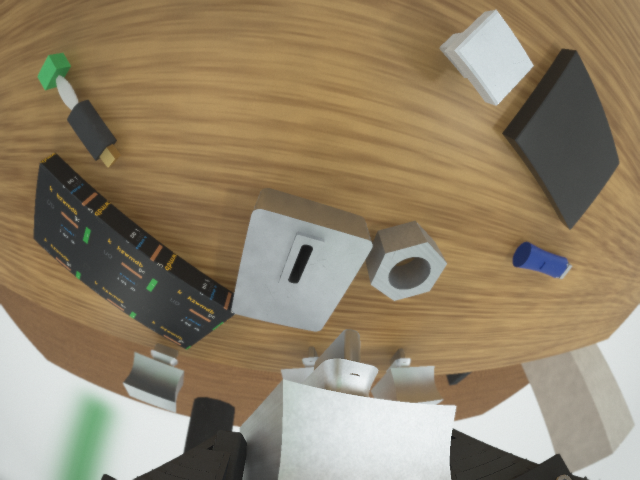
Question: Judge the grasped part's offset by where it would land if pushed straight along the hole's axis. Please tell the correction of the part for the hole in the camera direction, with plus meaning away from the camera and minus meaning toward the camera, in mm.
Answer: +8.8 mm

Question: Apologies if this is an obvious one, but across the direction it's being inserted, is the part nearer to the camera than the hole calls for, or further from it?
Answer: nearer

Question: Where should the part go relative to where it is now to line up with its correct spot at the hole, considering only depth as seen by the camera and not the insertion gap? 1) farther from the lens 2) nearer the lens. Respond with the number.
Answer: 1

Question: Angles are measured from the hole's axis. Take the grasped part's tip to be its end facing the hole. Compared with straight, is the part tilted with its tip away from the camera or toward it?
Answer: It's tilted with its tip away from the camera.

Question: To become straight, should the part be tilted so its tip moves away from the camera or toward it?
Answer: It should be tilted so its tip moves toward the camera.

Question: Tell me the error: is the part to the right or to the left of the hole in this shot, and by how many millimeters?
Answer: To the right, 13.4 millimeters

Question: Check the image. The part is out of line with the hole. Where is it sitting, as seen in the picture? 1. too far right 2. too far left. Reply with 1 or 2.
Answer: 1

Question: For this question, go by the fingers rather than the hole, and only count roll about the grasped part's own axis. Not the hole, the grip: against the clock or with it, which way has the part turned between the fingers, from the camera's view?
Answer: with

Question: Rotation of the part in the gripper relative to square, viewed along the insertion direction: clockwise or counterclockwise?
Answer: Clockwise

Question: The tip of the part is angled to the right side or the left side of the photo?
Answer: It is angled to the right side.

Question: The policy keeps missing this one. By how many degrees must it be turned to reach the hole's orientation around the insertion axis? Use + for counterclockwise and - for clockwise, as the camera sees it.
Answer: 3.5°

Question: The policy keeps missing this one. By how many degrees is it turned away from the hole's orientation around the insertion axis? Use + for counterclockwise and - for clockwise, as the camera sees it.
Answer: -3.5°
